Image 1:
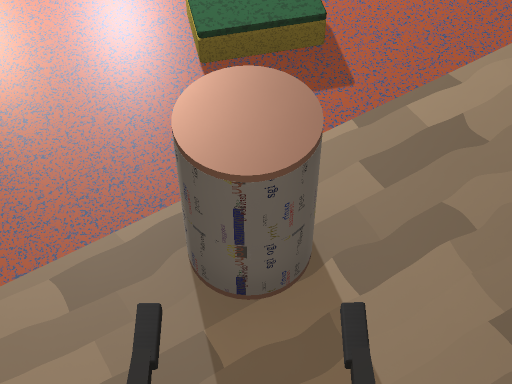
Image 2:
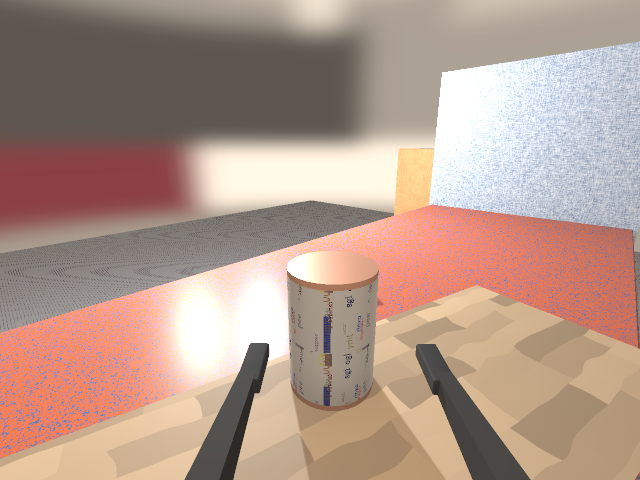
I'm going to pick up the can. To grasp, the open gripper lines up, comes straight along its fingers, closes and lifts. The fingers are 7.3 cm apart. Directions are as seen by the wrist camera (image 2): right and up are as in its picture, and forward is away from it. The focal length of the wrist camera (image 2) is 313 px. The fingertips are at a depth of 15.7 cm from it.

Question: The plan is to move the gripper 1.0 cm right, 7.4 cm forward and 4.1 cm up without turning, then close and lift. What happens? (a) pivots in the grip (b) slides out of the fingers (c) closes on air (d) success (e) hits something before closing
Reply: c
